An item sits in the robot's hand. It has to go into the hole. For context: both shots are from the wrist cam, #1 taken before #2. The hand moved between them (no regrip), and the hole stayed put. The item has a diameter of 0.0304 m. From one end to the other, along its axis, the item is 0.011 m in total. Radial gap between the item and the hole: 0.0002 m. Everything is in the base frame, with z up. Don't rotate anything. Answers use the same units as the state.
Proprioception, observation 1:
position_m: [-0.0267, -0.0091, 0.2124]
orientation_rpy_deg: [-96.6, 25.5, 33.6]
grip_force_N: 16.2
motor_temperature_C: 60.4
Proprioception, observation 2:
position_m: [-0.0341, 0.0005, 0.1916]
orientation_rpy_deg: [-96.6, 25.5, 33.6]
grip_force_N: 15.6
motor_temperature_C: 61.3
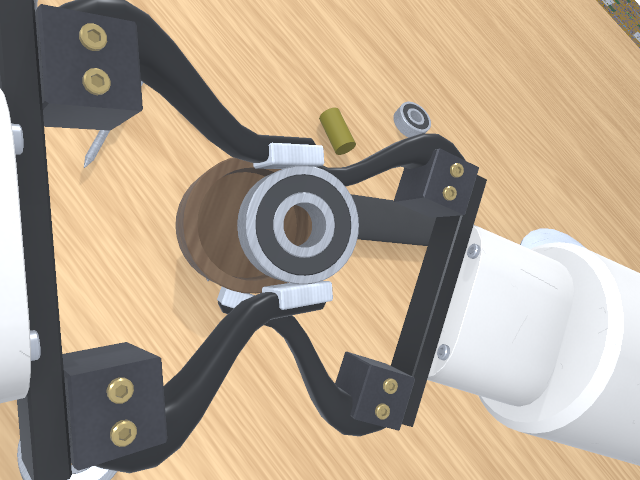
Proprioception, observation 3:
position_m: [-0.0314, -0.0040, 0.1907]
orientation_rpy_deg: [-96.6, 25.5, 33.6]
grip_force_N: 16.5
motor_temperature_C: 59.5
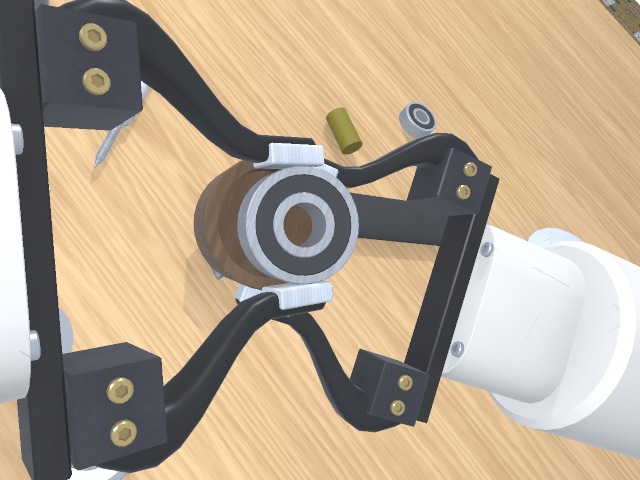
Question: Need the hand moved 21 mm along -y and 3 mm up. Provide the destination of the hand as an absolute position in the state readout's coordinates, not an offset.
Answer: [-0.0314, -0.0250, 0.1937]

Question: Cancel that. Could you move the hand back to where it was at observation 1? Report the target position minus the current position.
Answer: [0.0047, -0.0051, 0.0217]
